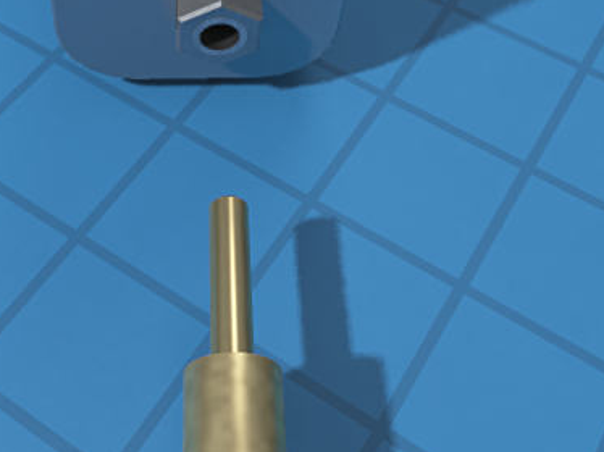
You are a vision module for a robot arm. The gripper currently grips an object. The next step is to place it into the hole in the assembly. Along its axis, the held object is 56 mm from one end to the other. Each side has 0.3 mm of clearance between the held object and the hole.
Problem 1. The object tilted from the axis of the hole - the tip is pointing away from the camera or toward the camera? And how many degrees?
0°
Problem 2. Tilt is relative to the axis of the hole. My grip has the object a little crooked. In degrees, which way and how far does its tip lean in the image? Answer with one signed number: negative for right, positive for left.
-2°
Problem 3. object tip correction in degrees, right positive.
-2
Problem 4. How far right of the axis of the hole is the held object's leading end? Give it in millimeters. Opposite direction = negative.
-0.2
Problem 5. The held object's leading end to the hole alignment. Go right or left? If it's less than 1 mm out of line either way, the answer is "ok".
ok
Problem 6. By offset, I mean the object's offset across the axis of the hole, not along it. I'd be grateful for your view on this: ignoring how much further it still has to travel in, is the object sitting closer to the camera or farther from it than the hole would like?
farther
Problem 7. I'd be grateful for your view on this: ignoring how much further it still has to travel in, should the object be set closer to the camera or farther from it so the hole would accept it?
closer
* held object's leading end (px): (228, 202)
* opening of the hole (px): (219, 36)
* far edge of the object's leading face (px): (229, 209)
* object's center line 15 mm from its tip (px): (232, 341)
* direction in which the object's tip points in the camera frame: [0.00, -0.77, 0.64]
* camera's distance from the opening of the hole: 11.1 cm
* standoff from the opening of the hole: 20.4 mm
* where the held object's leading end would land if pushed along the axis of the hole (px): (218, 50)
